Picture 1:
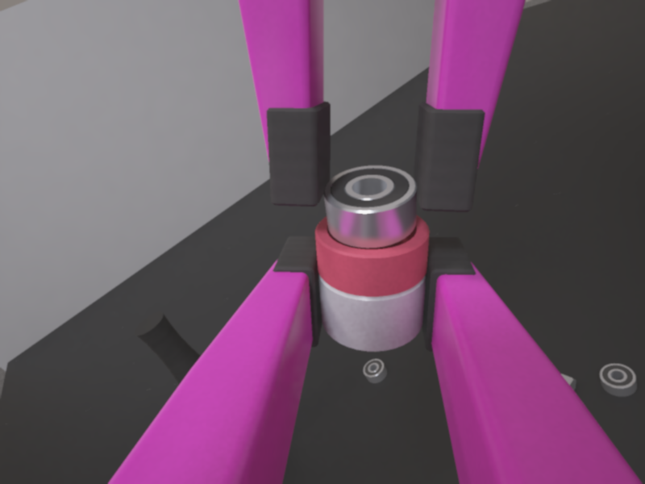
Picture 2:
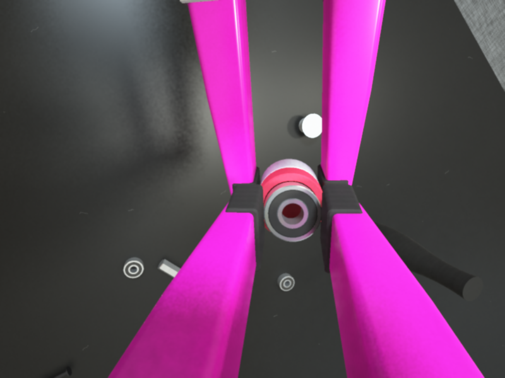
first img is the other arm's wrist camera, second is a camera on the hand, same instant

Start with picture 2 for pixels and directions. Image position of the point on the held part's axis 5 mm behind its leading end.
x=292, y=211
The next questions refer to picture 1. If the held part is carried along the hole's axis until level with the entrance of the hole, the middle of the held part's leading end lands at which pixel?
x=371, y=227
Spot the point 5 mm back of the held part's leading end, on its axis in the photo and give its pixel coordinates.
x=370, y=199
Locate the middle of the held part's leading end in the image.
x=371, y=220
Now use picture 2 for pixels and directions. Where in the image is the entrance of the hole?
x=290, y=206
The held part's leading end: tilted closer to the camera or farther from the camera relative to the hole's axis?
farther
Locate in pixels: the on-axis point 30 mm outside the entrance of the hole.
x=294, y=248
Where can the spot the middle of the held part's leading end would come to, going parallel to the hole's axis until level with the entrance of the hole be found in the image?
x=290, y=206
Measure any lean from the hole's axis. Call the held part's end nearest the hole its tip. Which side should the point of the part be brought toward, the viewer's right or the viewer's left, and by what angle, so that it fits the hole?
The viewer's right, 3°
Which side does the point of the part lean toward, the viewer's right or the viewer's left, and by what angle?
The viewer's left, 3°
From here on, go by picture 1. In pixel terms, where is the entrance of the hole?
x=371, y=227
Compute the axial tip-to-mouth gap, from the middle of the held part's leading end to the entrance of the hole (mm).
1 mm
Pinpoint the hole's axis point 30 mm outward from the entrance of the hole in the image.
x=371, y=70
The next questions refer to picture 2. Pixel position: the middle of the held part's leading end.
x=290, y=208
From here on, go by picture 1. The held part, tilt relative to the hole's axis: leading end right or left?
right
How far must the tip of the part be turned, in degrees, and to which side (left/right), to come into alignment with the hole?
3 degrees, left
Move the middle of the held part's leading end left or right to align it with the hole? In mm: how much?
0 mm
